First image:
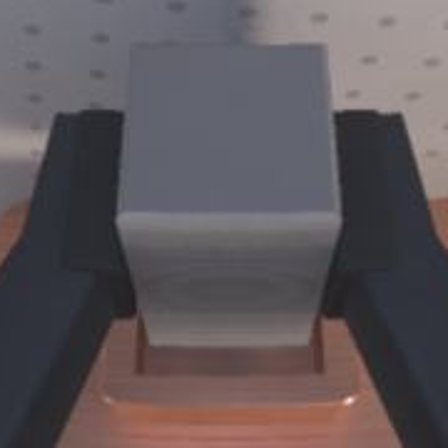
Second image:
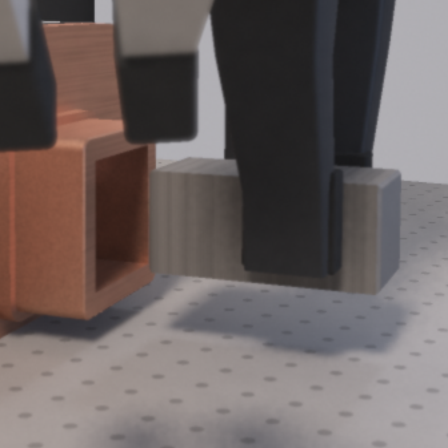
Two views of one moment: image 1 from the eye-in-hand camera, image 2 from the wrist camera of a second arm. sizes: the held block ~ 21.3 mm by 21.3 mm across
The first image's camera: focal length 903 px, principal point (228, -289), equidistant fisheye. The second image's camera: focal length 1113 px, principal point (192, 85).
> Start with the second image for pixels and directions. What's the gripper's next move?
It's lined up and straight, so guide it straight in.
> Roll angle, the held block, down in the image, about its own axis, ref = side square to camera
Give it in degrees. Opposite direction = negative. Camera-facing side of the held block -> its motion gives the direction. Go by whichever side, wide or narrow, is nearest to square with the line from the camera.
12
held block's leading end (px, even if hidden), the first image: (229, 280)
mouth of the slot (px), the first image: (229, 294)
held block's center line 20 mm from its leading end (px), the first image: (228, 230)
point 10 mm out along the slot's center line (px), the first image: (229, 273)
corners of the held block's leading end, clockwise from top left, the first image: (162, 220), (295, 220), (301, 342), (156, 342)
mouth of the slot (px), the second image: (123, 215)
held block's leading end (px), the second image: (167, 212)
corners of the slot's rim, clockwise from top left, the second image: (95, 160), (148, 144), (147, 263), (95, 293)
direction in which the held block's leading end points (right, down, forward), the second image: [-0.93, -0.03, 0.36]
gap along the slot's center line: 10 mm
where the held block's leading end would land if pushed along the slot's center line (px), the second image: (123, 208)
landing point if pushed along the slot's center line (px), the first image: (229, 302)
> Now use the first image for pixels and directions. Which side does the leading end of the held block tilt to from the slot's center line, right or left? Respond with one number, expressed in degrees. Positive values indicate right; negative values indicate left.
0
